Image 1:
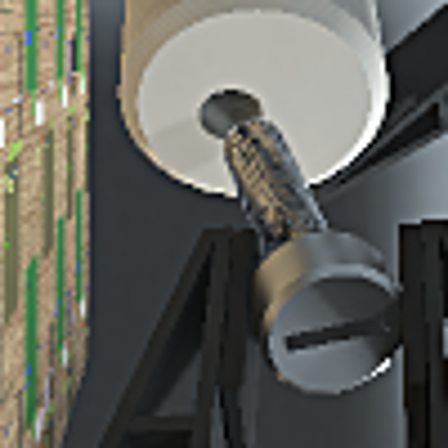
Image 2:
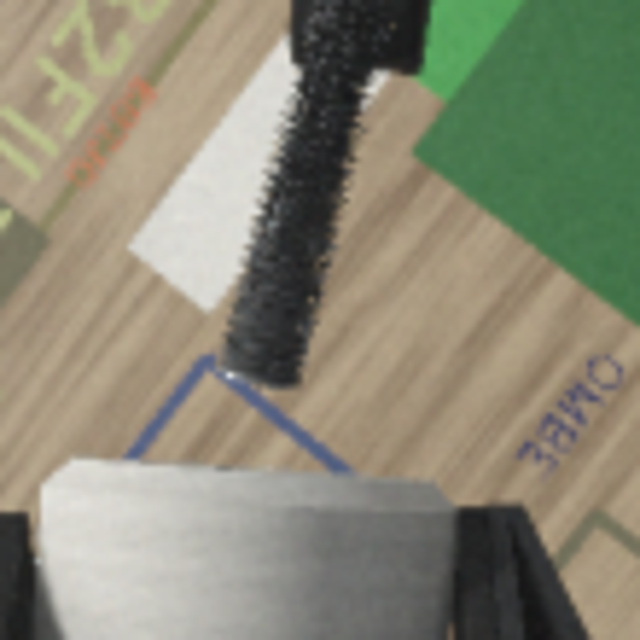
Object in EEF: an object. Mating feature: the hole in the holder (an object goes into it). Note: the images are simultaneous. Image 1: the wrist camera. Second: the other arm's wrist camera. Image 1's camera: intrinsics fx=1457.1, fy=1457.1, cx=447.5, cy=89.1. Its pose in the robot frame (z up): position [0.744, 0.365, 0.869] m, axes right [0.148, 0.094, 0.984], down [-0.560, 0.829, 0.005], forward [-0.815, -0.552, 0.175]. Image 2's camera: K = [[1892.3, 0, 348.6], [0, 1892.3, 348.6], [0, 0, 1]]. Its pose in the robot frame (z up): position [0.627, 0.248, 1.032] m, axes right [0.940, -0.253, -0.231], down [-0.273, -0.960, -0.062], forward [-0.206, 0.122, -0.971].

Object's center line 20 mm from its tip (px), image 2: [316, 149]
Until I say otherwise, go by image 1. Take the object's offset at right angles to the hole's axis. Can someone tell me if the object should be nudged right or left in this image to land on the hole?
It should be nudged left.
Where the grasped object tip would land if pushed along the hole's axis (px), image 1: [251, 108]
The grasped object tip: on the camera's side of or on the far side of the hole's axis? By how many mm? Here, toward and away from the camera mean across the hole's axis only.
1 mm to the camera's side
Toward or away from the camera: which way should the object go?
Away from the camera
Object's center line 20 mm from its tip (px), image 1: [286, 221]
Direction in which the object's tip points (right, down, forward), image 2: [-0.25, 0.95, 0.15]
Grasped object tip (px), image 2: [257, 377]
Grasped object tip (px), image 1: [253, 146]
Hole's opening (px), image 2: [247, 468]
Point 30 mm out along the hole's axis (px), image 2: [271, 124]
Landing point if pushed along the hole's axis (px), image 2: [251, 469]
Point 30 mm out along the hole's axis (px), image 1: [234, 276]
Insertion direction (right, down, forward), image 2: [-0.07, 1.00, -0.05]
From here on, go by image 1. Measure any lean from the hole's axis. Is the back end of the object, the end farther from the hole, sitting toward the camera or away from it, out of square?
Toward the camera
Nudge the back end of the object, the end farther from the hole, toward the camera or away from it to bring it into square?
Away from it
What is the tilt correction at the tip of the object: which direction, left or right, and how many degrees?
Right, 10°
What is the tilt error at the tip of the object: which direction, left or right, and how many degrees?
Left, 10°
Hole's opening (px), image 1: [231, 115]
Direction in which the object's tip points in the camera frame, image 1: [-0.30, -0.39, 0.87]
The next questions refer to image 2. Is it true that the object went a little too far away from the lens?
No
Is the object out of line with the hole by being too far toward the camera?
Yes
